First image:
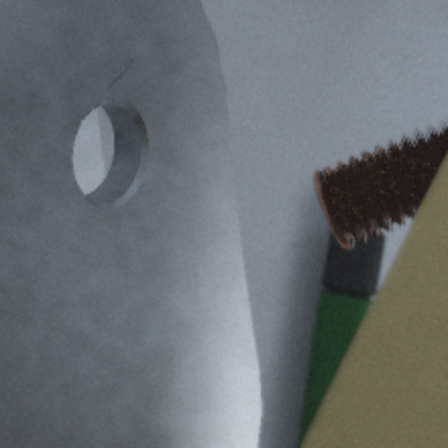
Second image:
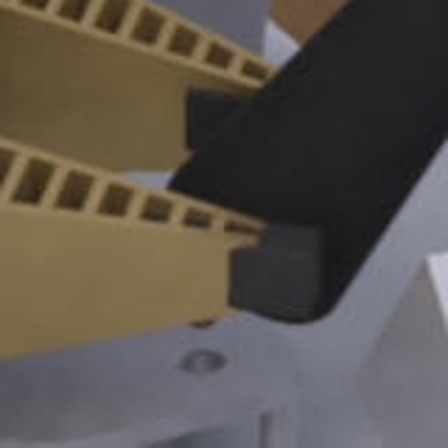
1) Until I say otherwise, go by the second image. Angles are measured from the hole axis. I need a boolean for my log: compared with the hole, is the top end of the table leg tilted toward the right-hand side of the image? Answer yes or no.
yes
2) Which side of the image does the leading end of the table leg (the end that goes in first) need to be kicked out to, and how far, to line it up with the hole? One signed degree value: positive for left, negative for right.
-32°
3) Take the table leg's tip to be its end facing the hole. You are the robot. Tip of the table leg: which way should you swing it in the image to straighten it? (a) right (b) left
a
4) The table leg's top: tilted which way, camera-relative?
Toward the camera.
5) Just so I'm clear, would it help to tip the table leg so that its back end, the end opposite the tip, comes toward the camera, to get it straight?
No
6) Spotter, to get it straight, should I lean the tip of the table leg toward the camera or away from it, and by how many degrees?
Toward the camera, 19°
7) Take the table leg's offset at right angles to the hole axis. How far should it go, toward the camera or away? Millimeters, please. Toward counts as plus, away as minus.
-9.6 mm
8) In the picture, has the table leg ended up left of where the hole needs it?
Yes
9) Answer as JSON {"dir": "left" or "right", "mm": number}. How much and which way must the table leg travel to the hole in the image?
{"dir": "right", "mm": 0.6}
